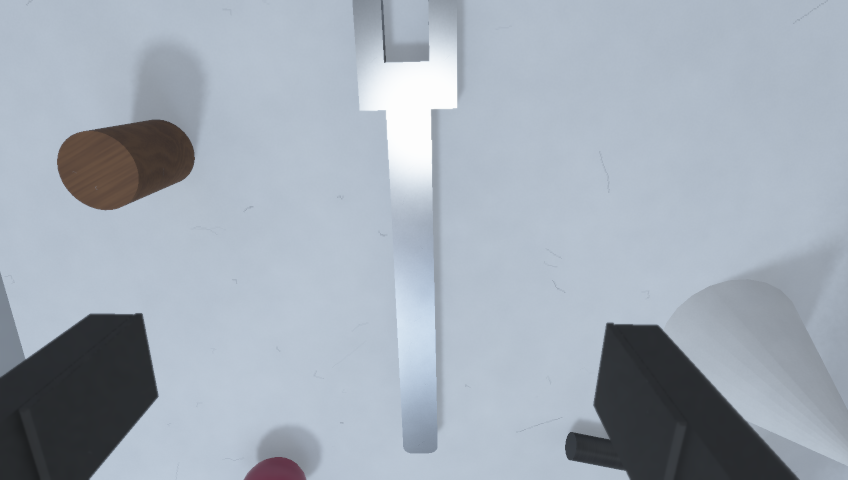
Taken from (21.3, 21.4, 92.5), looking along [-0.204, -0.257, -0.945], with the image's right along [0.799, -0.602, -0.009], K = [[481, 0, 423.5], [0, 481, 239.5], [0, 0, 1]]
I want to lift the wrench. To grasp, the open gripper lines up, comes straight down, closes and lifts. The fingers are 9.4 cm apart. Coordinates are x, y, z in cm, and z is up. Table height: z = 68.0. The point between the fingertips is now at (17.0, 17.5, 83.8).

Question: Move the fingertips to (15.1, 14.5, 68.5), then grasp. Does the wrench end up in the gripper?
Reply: Yes

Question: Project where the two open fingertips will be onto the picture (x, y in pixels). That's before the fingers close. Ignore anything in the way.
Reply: (325, 254) and (501, 258)

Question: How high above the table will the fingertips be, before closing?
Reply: 0.5 cm
